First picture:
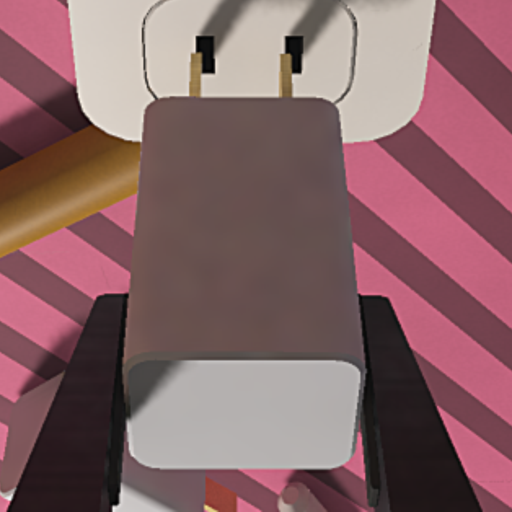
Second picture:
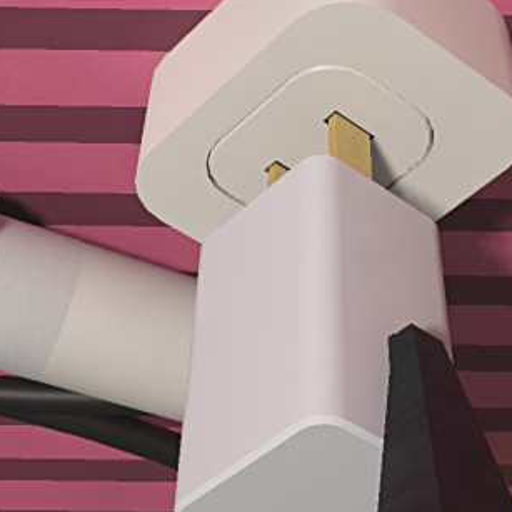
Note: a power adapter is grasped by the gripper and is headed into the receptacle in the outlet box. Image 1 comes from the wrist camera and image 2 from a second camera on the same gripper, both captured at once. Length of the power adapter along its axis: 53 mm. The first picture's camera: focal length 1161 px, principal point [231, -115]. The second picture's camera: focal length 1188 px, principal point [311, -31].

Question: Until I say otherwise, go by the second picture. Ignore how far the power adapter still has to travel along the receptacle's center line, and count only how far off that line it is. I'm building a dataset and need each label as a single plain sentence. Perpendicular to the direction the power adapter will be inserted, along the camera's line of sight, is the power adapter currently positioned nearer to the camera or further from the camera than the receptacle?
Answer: It is positioned nearer to the camera.
